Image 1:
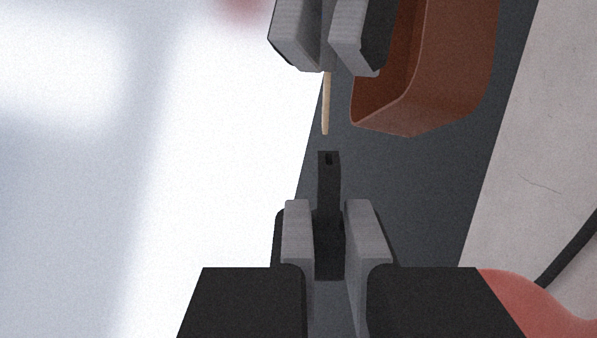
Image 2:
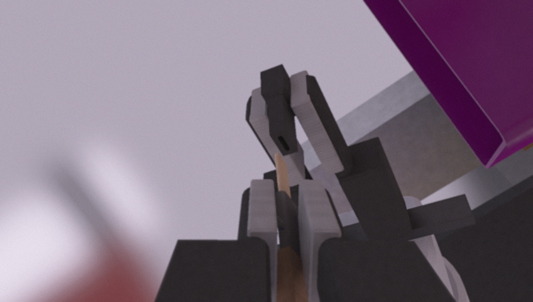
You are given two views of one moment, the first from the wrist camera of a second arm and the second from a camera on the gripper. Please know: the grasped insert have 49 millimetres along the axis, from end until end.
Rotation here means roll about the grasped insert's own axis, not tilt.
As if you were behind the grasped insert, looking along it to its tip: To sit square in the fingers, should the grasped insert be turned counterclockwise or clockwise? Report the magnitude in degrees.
clockwise, 25.8°

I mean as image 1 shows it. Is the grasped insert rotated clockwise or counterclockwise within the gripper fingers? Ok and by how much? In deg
counterclockwise, 25.8°
